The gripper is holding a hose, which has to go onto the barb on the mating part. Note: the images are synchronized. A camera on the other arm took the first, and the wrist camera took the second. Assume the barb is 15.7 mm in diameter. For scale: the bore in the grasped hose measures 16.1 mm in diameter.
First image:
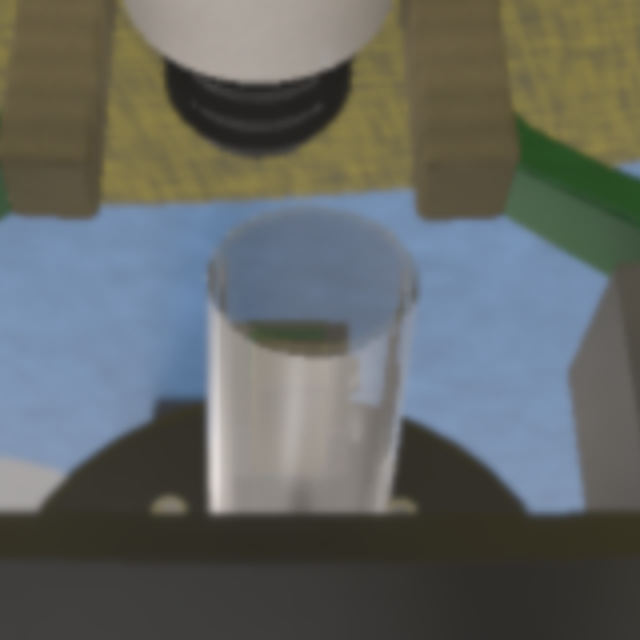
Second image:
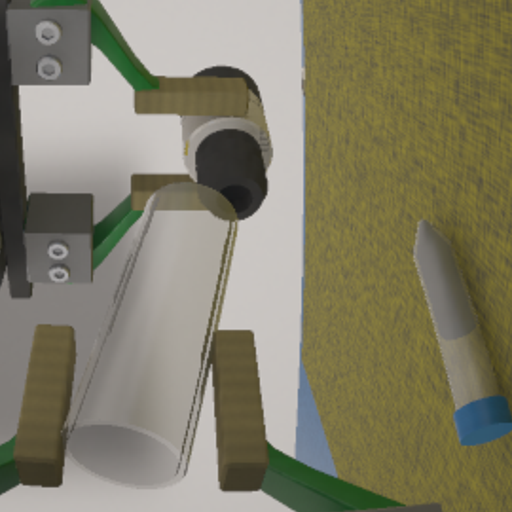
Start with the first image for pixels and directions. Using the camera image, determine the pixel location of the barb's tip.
(257, 100)

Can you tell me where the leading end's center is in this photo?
(313, 276)

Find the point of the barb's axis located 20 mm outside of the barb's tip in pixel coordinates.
(257, 221)

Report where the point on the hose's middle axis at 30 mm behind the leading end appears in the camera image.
(301, 461)

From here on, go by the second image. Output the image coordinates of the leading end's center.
(191, 219)

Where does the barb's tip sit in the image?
(234, 199)

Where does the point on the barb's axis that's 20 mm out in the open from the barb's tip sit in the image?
(243, 263)

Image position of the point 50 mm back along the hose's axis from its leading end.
(128, 438)

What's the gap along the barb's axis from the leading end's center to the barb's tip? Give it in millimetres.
13.2 mm

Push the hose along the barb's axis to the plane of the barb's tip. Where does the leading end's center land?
(189, 179)

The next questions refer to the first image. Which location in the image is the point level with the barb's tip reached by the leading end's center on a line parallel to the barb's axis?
(318, 198)

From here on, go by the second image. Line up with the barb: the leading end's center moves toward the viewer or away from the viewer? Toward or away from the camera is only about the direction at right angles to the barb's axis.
Away

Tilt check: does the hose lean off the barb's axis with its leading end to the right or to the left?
Right

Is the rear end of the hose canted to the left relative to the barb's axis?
Yes
